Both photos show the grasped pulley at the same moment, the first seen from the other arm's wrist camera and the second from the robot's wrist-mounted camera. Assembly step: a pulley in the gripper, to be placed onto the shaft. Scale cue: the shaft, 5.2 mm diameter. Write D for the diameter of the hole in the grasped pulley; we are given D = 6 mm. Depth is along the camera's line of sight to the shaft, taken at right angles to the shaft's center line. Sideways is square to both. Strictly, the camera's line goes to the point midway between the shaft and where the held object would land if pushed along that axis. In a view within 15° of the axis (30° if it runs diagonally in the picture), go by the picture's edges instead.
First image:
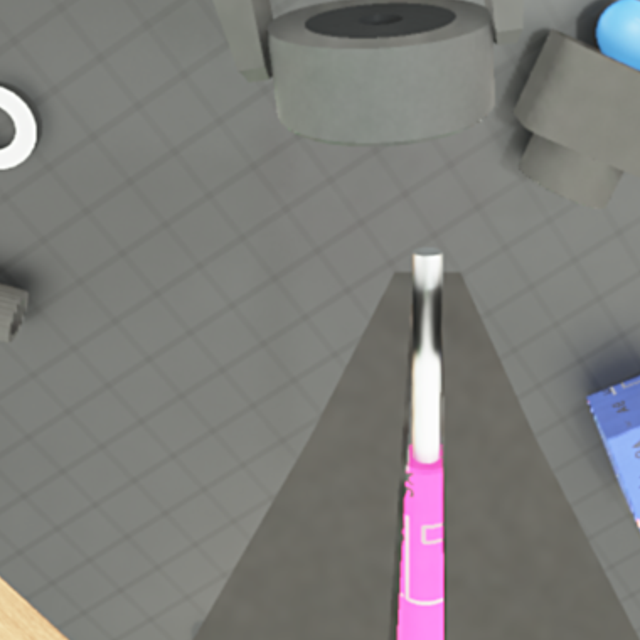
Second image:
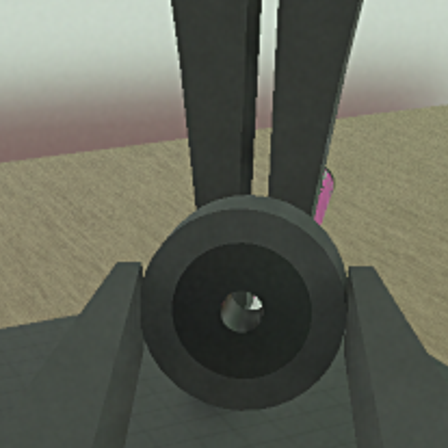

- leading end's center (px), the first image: (386,110)
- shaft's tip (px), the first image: (427,252)
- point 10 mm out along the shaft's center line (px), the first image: (427,197)
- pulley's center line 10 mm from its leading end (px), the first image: (381,38)
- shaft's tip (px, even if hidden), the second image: (241,366)
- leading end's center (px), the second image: (250,290)
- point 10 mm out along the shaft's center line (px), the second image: (231,390)
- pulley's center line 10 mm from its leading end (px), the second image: (243,307)
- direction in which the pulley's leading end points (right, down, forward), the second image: [0.10, -0.23, 0.97]
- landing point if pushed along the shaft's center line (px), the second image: (278,227)
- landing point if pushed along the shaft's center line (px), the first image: (388,312)

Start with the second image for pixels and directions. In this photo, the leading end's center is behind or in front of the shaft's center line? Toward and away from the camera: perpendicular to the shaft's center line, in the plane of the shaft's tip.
in front

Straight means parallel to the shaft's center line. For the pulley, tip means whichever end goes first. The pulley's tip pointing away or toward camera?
away

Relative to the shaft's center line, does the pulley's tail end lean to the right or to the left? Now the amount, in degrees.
0°

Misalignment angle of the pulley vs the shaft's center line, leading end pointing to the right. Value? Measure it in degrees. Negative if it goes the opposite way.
0
